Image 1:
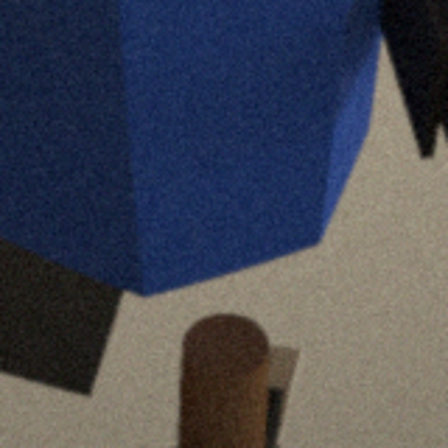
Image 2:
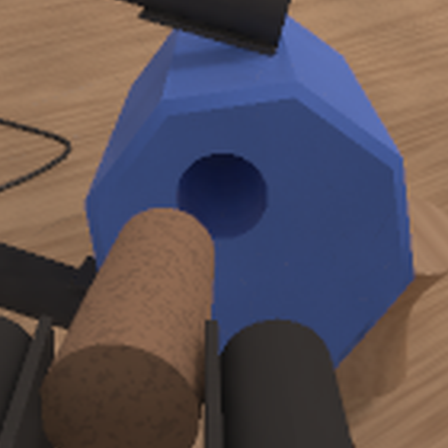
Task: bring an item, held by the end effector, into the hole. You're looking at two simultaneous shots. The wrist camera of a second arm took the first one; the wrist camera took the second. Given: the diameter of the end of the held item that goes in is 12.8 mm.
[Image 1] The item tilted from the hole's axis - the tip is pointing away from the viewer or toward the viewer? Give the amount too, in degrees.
3° away
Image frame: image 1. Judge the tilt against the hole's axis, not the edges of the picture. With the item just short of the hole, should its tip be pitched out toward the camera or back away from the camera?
Out toward the camera
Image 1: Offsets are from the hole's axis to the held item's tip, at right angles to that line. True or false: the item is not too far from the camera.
True
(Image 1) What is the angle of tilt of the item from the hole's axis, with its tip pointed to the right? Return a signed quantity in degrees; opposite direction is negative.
1
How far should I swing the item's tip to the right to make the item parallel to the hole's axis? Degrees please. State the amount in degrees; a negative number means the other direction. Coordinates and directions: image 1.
-1
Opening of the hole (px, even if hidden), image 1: (215, 178)
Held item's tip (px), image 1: (225, 345)
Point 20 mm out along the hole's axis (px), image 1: (215, 270)
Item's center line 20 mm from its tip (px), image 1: (222, 410)
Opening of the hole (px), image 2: (222, 196)
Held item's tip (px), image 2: (164, 254)
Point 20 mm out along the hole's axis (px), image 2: (221, 250)
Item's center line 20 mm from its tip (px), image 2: (141, 334)
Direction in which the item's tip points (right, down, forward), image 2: [0.07, -0.16, 0.98]
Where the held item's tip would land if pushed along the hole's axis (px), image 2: (176, 175)
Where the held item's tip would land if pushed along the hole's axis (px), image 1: (227, 223)
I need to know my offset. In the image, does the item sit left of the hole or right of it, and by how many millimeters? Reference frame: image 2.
Left of it, 6.7 mm
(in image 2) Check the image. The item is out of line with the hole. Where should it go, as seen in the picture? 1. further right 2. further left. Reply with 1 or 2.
1
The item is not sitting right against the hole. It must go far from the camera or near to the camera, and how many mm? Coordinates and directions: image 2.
Far from the camera, by 2.7 mm.
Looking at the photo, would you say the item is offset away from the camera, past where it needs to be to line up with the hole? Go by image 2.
No
